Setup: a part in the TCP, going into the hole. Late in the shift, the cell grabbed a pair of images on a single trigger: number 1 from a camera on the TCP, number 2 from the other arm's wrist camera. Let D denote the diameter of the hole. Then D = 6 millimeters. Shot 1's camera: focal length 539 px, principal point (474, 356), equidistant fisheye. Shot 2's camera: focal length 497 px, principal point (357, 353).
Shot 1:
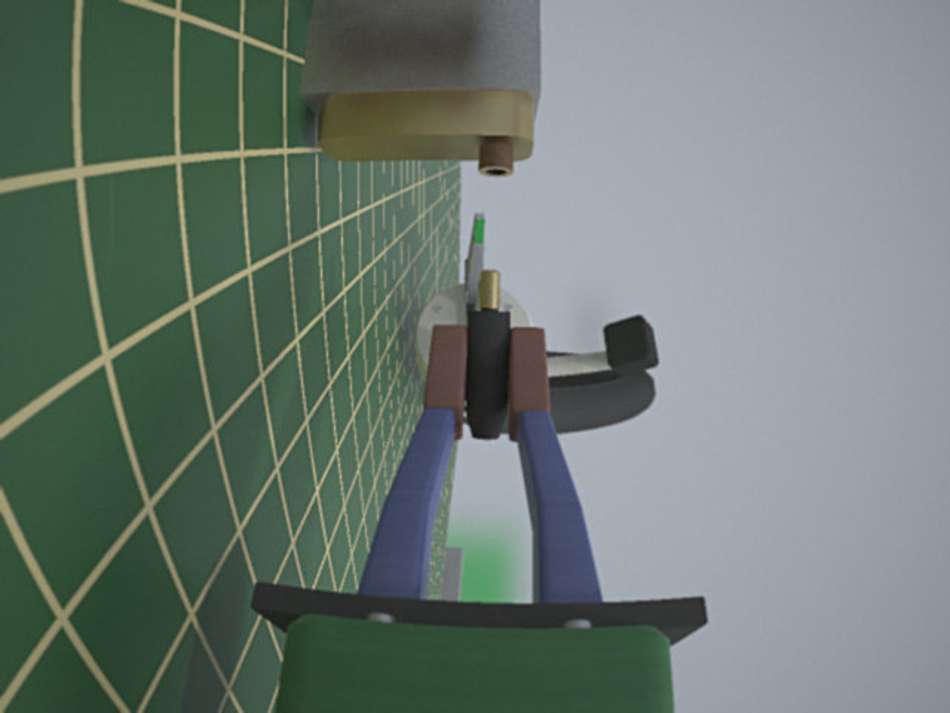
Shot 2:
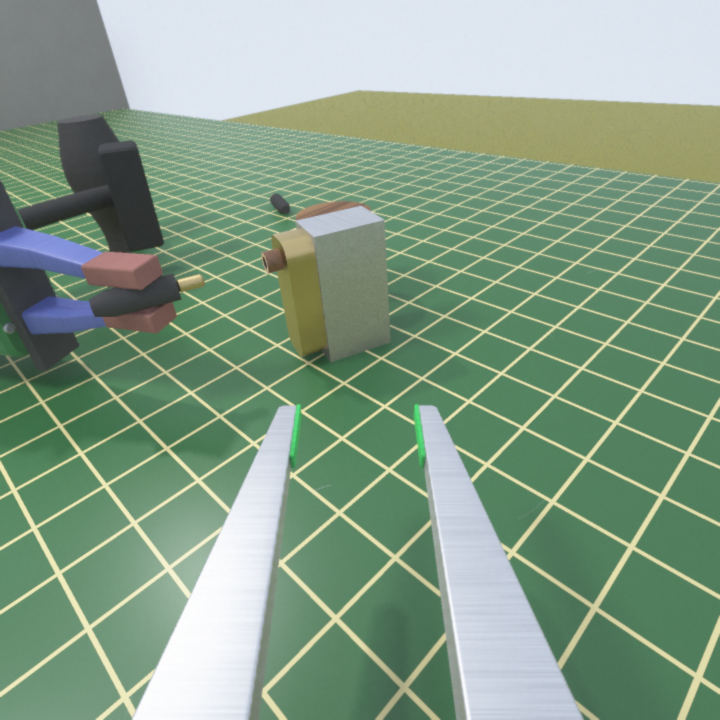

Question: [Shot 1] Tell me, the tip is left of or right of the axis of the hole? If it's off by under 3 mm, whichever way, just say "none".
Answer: none
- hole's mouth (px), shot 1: (495, 172)
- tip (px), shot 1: (490, 270)
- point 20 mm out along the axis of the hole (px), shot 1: (494, 242)
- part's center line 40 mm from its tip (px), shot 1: (486, 420)
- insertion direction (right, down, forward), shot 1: [0.03, -1.00, -0.04]
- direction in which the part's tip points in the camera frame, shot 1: [0.03, -1.00, -0.04]
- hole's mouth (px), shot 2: (264, 263)
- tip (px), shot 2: (203, 279)
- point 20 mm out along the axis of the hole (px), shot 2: (220, 274)
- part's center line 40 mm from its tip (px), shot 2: (104, 304)
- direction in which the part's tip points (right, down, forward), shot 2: [0.90, -0.30, 0.31]
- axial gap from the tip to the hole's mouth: 27.6 mm
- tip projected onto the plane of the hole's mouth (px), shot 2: (265, 264)
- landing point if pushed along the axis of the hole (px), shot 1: (492, 171)
